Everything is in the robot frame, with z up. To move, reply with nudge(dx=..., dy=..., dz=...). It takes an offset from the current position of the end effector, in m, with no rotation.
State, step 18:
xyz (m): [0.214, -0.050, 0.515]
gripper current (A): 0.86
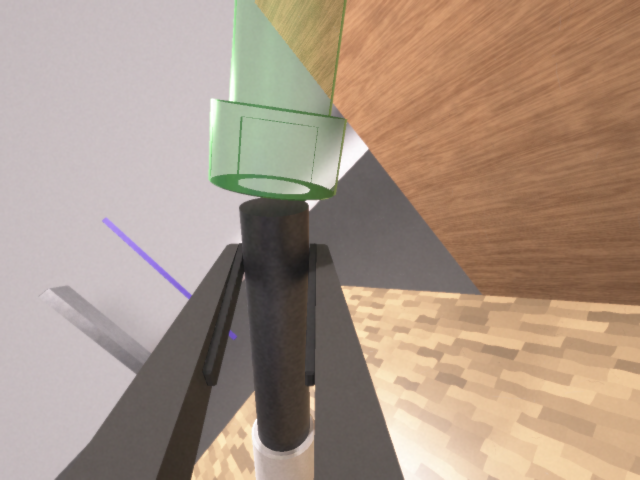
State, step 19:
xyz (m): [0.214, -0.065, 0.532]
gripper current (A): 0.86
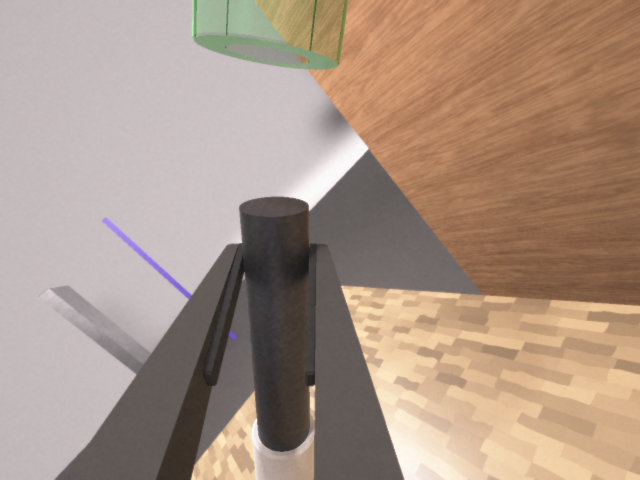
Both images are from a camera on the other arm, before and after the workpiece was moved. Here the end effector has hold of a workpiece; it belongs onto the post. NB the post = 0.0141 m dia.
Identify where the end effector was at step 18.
[0.214, -0.050, 0.515]
